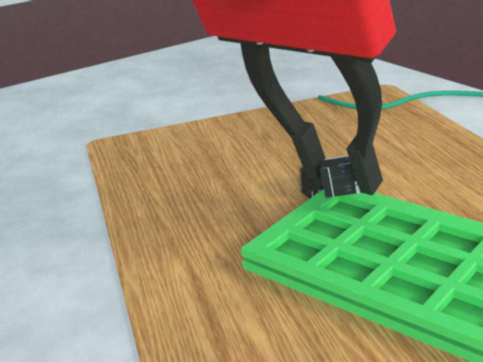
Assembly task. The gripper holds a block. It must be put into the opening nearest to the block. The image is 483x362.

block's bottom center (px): [346, 189]
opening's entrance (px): [348, 205]
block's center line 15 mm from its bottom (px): [342, 168]
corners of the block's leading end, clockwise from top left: [327, 187], [366, 182], [366, 192], [325, 197]
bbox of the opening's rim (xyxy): [321, 193, 376, 217]
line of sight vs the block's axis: 70 deg
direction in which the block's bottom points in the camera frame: [0.21, 0.93, 0.30]
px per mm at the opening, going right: 1.5

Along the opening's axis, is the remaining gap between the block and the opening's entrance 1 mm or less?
no
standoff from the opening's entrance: 9.5 mm
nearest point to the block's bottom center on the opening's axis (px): [348, 192]
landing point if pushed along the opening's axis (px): [346, 202]

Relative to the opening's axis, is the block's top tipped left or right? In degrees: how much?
8 deg left

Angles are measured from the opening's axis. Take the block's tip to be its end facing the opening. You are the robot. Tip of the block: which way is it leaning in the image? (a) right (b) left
a

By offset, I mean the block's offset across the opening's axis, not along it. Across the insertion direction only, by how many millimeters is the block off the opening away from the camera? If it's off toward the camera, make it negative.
+3.7 mm

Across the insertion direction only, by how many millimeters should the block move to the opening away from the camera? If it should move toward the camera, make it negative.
-3.7 mm

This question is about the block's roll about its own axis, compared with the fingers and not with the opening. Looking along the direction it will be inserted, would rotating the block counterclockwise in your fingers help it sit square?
No

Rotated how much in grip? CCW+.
+31°

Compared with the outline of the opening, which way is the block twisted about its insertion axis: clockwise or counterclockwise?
It's twisted counterclockwise.

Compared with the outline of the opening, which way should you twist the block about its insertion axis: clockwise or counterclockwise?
Twist it clockwise.

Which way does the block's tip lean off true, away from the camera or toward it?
Toward

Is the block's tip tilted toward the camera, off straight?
Yes.

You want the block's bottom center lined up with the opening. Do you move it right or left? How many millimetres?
1.5 mm right

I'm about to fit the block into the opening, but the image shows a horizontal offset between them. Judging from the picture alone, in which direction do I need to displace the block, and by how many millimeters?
Right, 1.5 mm.
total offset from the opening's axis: 4.0 mm
